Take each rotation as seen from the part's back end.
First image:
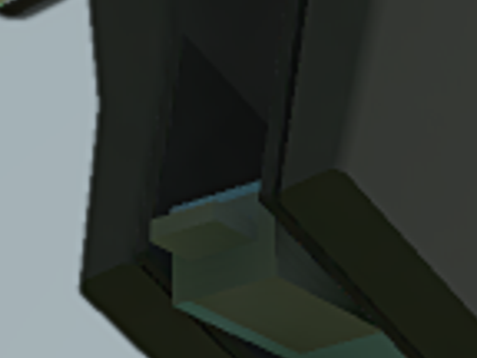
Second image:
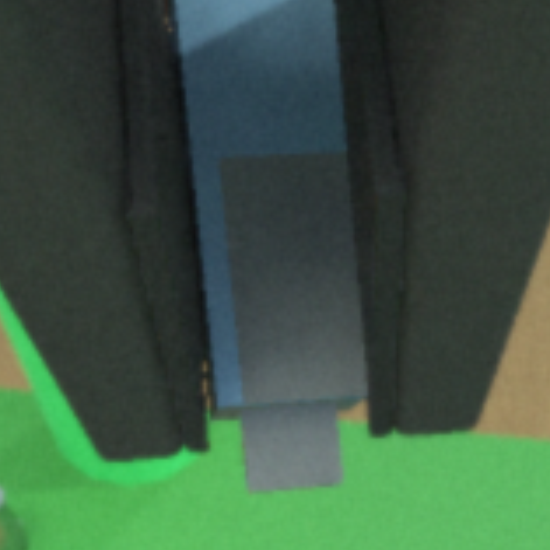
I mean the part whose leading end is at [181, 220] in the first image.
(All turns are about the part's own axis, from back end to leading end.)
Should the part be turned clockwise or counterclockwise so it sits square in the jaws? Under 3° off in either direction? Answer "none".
clockwise
